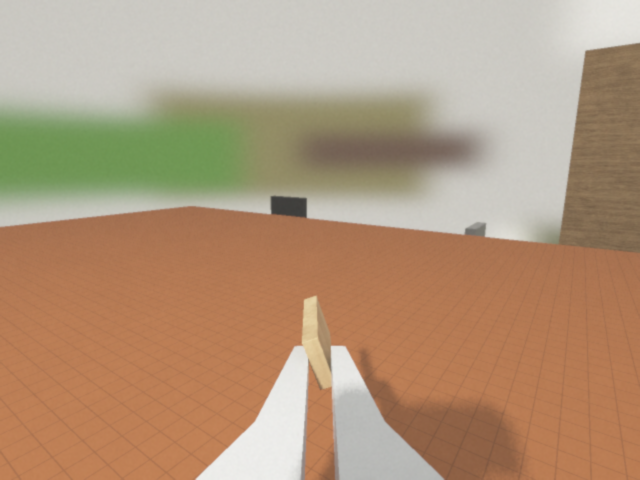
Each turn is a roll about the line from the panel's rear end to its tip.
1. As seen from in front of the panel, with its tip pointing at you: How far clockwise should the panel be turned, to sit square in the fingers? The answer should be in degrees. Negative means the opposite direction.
-18.9
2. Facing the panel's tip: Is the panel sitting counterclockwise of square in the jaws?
No
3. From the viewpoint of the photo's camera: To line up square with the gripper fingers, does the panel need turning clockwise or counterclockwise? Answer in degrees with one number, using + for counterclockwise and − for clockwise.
-18.9
